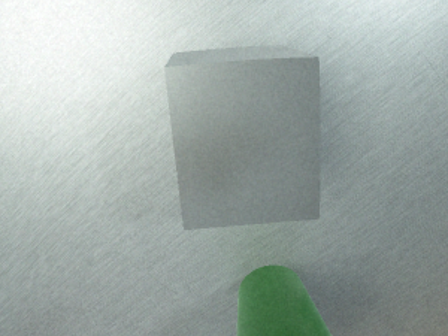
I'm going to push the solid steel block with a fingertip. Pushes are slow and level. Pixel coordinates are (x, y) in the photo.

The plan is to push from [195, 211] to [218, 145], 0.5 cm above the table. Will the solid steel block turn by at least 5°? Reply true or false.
false
